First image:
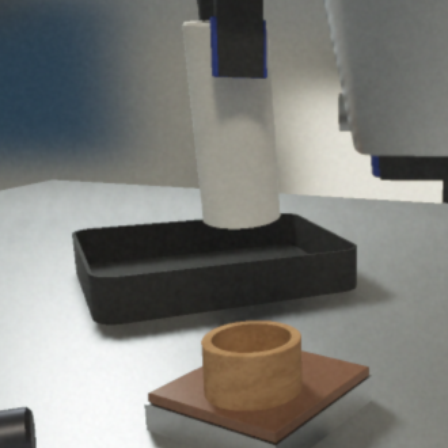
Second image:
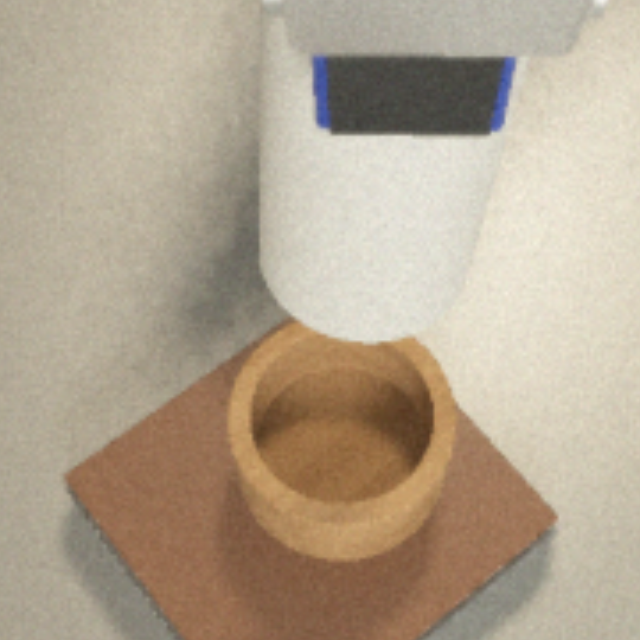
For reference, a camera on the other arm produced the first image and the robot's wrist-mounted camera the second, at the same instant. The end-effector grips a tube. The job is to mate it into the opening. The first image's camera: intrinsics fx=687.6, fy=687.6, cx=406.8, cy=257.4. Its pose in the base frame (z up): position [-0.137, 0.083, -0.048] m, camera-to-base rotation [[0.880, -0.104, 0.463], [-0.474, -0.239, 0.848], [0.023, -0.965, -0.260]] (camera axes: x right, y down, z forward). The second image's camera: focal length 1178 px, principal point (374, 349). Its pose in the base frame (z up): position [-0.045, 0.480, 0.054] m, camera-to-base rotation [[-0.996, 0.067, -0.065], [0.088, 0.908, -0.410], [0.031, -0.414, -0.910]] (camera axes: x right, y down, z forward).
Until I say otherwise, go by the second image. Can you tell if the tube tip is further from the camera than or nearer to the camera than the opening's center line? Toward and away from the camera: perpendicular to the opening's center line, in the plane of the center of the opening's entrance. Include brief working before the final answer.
The second image: tip at (364, 250), opening at (342, 414)
The first image: tip at (241, 216), opening at (251, 337)
Let g be the gap along the axis, d the offset away from the second image's camera, and s the offset to the right in the second image
s ≈ 3.1 mm
In the second image it looks 26.5 mm out along the axis: 0.36 g + 0.93 d - 0.02 s = 26.5
In the first image it looks 54.8 mm out along the axis: 0.93 g - 0.36 d - 0.06 s = 54.8
Solving: g = 61.0 mm, d = 4.9 mm
=> further

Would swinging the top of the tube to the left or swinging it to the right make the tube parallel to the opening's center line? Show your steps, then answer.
Tip at (364, 250)
20 mm back along its center line: (375, 173)
If it were straight, that would be at (368, 183)
The difference has a component of 7.5 px to the right
At about 6.84 px/mm, that's 7.5 / 6.84 = 1.1 mm
Its top leans asin(1.1 / 20) = 3° that way, so its tip points to the left
=> left

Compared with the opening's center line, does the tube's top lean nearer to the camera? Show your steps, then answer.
Tip at (364, 250)
20 mm back along its center line: (375, 173)
If it were straight, that would be at (368, 183)
The difference has a component of 10.7 px further from the camera
At about 5.81 px/mm, that's 10.7 / 5.81 = 1.8 mm
Its top leans asin(1.8 / 20) = 5° that way, so its tip points nearer to the camera
=> no
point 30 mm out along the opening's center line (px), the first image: (249, 278)
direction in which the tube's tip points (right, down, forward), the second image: [-0.09, 0.49, 0.87]
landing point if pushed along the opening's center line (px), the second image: (358, 394)
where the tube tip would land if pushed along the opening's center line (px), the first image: (247, 341)
